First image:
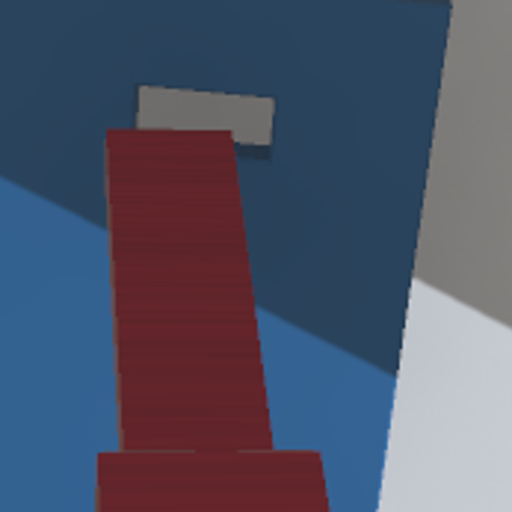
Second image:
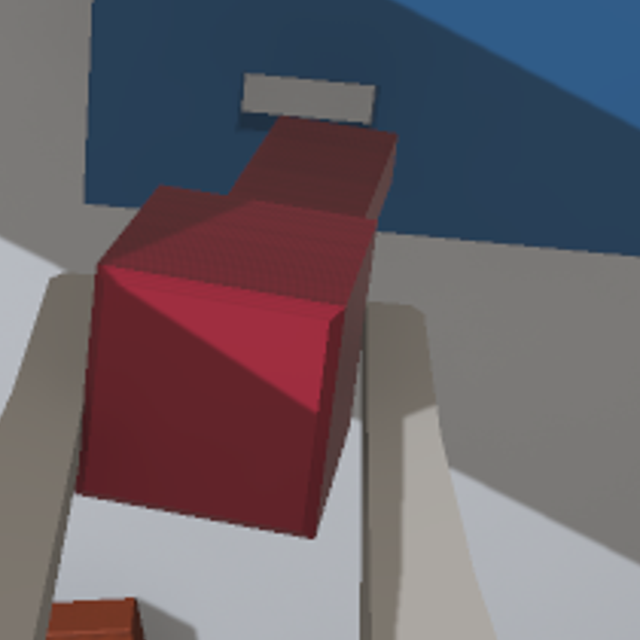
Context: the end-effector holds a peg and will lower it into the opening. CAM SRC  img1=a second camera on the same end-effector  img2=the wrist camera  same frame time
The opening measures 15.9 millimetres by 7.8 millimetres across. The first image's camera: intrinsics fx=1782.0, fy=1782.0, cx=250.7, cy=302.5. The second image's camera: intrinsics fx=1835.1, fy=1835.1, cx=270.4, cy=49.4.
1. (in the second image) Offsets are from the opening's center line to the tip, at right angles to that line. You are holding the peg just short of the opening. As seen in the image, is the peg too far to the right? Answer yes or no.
Yes
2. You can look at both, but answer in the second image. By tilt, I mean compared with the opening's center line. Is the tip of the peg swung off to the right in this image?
Yes.
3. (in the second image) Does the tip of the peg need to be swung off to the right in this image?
No.
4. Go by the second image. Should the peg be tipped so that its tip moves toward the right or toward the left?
Its tip should move toward the left.
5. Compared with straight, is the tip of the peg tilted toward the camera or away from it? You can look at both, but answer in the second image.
The tip is tilted 16° away from the camera.
